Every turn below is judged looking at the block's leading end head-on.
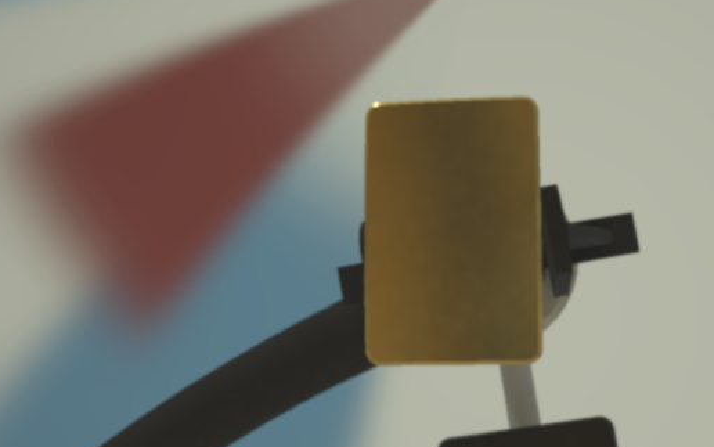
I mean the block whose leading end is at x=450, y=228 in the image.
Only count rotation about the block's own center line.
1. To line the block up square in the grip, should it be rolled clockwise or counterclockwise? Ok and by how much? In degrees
9° counterclockwise
